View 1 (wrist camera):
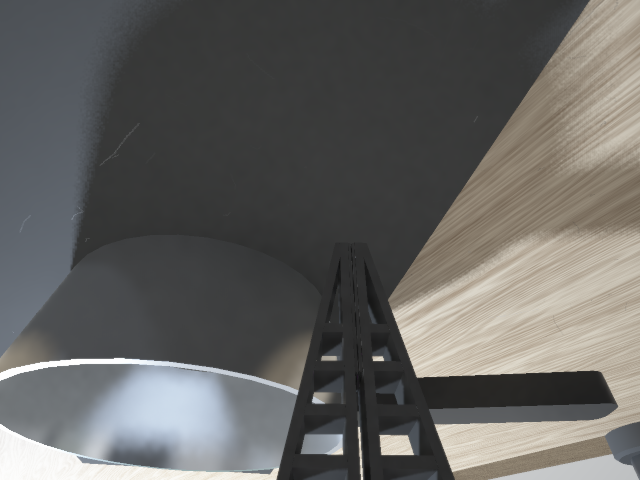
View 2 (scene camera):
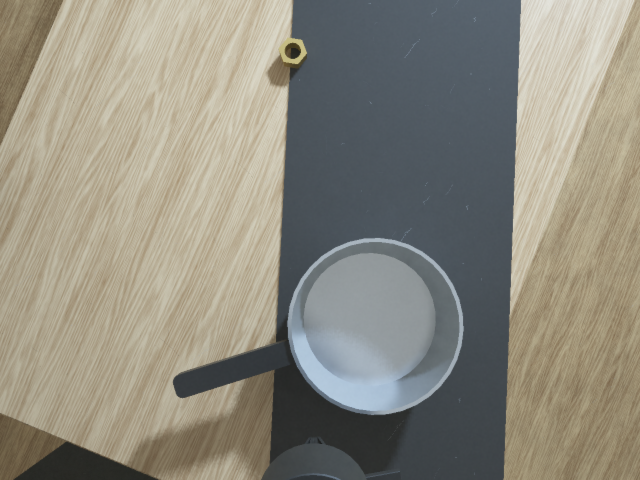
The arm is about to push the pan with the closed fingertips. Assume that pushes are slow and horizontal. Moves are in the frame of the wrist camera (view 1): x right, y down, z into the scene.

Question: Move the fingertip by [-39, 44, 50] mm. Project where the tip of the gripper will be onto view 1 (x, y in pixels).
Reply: [252, 350]

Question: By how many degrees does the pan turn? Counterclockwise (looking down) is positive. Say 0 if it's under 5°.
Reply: 0
